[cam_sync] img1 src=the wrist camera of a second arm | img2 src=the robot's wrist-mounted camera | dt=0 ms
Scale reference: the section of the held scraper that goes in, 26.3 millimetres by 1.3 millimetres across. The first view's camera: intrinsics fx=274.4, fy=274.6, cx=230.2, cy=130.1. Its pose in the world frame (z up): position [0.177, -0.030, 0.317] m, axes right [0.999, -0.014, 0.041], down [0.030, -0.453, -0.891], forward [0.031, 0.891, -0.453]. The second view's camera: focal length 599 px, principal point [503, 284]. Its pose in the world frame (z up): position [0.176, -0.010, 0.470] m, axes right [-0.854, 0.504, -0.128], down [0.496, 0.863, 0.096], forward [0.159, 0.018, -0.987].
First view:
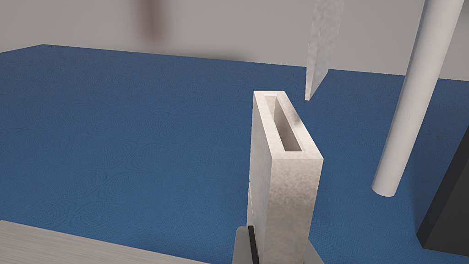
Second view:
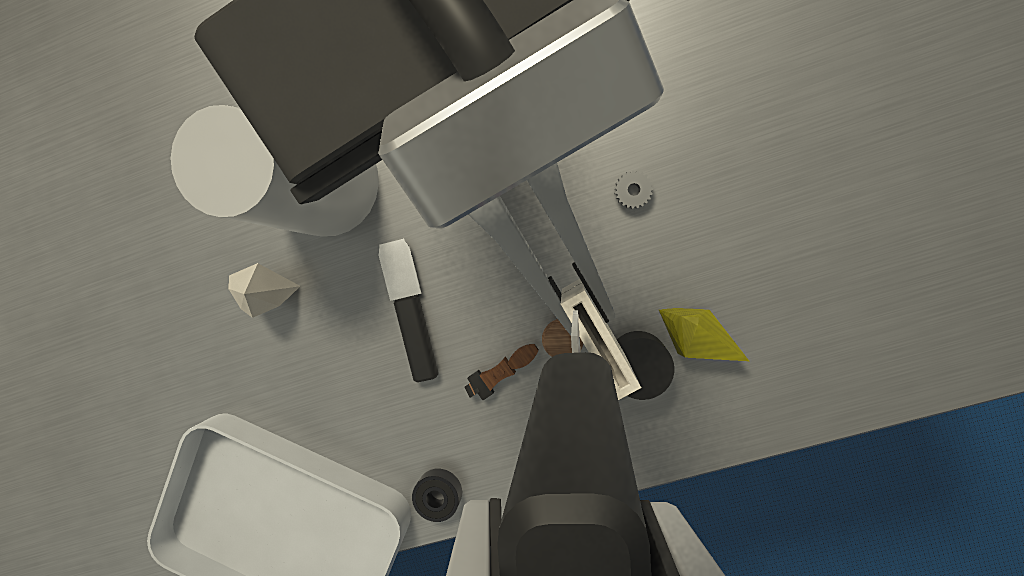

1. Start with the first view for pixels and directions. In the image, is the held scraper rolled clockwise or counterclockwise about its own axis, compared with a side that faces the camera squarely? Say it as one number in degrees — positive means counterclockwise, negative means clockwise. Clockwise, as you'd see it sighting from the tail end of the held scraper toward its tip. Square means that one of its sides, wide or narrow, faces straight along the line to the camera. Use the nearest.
-7
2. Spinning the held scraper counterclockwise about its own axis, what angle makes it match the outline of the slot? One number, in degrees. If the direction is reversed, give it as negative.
26
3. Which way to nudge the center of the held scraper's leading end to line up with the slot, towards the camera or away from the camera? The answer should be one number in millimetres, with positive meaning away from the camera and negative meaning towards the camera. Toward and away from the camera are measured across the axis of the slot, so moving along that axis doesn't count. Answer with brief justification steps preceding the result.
Tip at [318, 84], slot at [279, 116]
Gap along the axis ≈ 7.9 mm
Pushed straight in, it lands at [311, 122]
Its miss has a component of 2.2 px towards the camera
Scale that way ≈ 1.94 px/mm
Offset = 2.2 / 1.94 = 1.1 mm
So: 1.1
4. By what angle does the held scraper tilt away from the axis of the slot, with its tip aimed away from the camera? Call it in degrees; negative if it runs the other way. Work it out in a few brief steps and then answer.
If it were straight, the held scraper would be seen about 74° from end-on
It's seen about 74° from end-on
Its tail end leans 74 - 74 = 0°
So: 0
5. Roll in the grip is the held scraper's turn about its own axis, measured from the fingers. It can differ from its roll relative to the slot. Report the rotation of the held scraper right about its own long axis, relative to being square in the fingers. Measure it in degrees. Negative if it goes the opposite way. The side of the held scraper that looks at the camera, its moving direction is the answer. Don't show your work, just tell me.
6
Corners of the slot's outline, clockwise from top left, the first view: [264, 94], [275, 94], [303, 150], [285, 150]
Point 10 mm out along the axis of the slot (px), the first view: [284, 69]
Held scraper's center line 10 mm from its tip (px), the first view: [328, 27]
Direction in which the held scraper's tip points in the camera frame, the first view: [-0.04, 0.89, 0.45]
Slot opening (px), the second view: [600, 345]
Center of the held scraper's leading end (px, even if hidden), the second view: [578, 352]
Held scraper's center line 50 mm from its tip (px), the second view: [578, 404]
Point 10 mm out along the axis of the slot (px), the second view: [603, 352]
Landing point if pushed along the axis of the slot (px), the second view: [578, 347]
